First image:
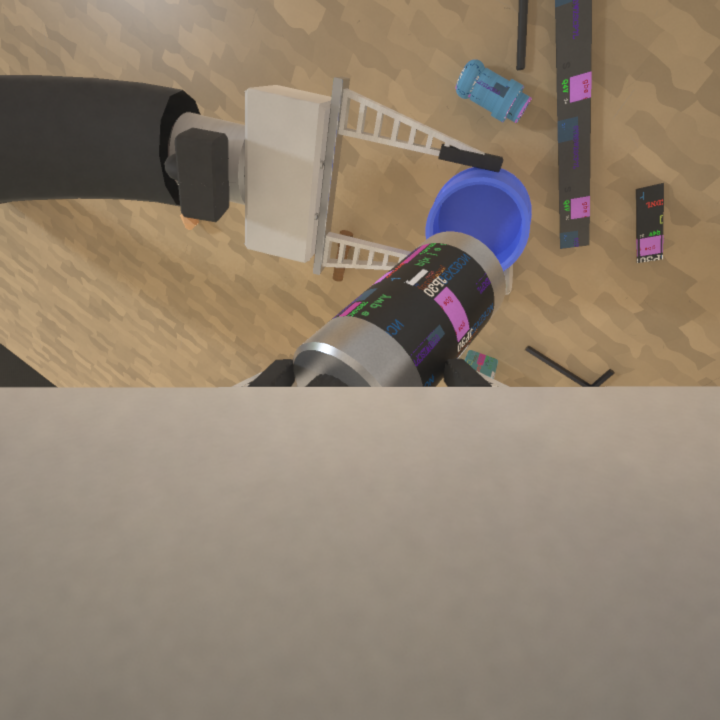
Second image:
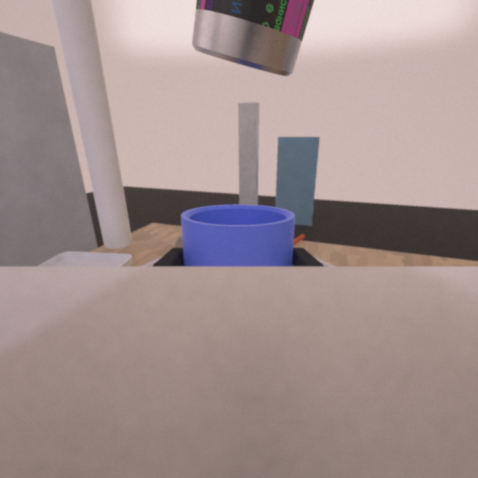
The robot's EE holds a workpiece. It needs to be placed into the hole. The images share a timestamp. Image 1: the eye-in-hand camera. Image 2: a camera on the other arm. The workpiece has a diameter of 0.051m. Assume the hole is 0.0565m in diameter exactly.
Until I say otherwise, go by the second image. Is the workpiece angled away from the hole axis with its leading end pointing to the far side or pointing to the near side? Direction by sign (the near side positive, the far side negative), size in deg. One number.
-17

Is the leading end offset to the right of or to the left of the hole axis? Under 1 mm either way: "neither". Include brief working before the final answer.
Leading end at [242, 63], hole at [238, 213]
Gap along the axis ≈ 76.1 mm
Pushed straight in, it lands at [241, 213]
Its miss has a component of 3.7 px right
Scale that way ≈ 1.72 px/mm
Offset = 3.7 / 1.72 = 2.2 mm
Final answer: Right

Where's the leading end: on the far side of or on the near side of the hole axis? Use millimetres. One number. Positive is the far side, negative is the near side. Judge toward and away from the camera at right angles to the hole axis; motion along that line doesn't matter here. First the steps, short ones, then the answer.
The second image: leading end at [242, 63], hole at [238, 213]
The first image: leading end at [458, 277], hole at [475, 231]
Let g be the gap along the axis, d the offset away from the second image's camera, and s the offset to the right in the second image
s ≈ 2.2 mm
In the second image it looks 74.4 mm out along the axis: 0.98 g + 0.19 d = 74.4
In the first image it looks -1.6 mm across the axis (right is positive): 1.0 d - 0.05 s = -1.6
Solving: g = 76.2 mm, d = -1.5 mm
Final answer: -1.5
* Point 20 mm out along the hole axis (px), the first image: [472, 241]
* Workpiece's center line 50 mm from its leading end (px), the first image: [406, 331]
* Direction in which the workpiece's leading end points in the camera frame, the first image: [0.59, -0.59, 0.54]
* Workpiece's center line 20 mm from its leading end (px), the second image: [252, 12]
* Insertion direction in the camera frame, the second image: [0.00, 0.96, 0.30]
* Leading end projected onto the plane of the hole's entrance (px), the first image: [472, 234]

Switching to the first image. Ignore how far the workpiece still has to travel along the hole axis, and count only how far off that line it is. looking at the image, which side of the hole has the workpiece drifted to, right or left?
left

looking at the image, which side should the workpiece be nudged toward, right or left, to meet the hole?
right
